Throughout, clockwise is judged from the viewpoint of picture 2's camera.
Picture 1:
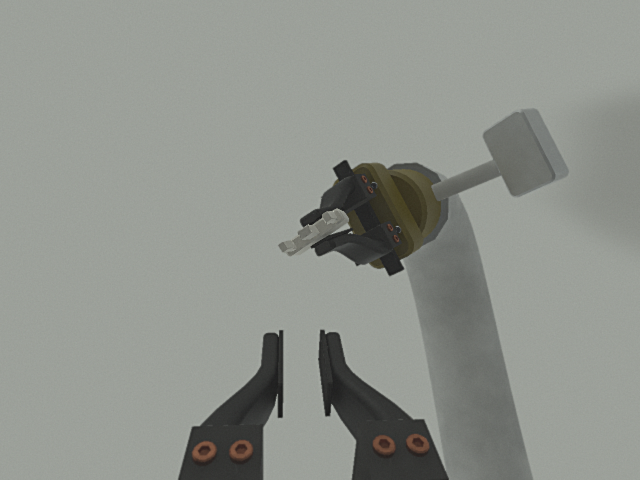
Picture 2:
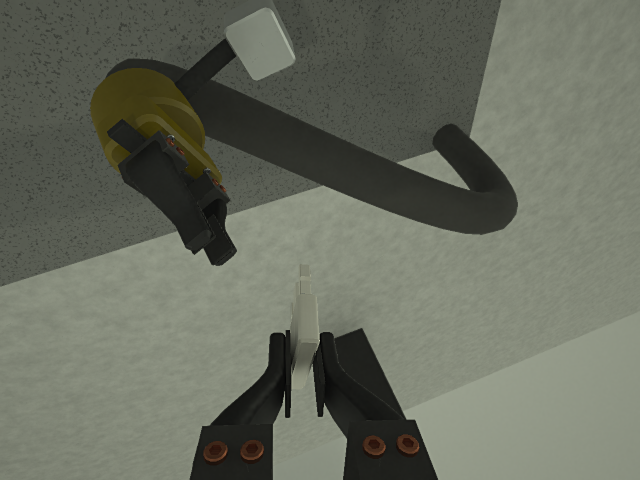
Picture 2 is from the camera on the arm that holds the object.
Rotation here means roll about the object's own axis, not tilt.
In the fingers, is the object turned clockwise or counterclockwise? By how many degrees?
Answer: 6 degrees clockwise
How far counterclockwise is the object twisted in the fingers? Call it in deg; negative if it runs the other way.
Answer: -6
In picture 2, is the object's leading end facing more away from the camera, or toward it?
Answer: away
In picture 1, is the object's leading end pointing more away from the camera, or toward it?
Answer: toward
